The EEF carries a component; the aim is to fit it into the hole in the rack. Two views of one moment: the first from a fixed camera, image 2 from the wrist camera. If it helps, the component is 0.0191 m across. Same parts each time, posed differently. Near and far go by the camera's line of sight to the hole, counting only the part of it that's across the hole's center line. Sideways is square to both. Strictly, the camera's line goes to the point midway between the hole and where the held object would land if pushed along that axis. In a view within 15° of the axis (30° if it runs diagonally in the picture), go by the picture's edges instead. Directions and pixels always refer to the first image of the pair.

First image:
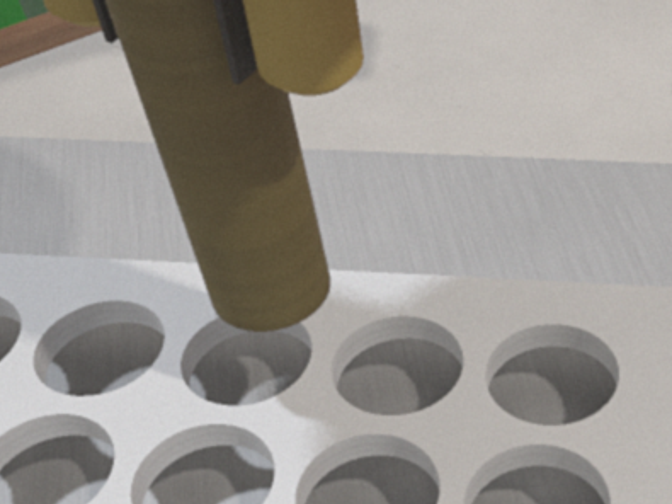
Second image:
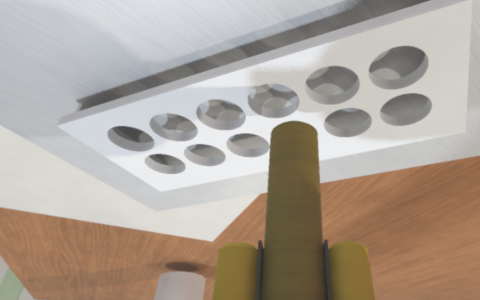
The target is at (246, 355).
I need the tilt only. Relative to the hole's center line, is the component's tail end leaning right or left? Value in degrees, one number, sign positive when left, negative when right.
0

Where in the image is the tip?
(272, 293)

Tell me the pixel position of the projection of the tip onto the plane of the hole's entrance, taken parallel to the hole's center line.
(294, 367)

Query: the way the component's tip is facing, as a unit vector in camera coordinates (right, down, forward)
[0.03, 0.63, 0.77]

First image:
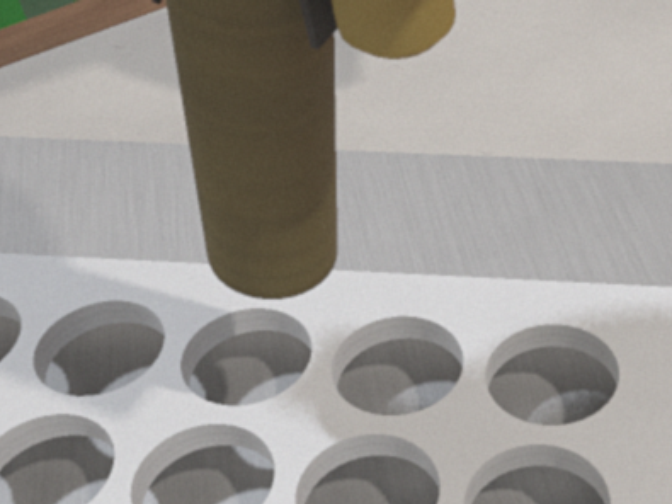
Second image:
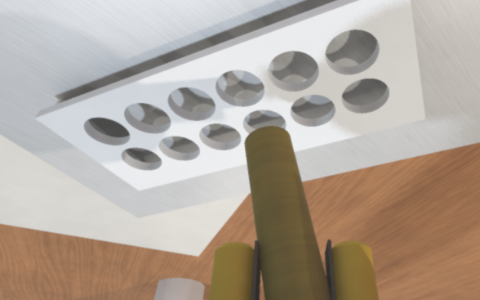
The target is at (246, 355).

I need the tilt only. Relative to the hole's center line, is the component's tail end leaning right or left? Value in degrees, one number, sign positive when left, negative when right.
-7

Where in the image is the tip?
(273, 254)

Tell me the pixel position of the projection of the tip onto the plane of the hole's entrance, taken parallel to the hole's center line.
(309, 385)

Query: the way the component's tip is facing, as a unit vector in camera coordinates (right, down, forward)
[-0.13, 0.55, 0.83]
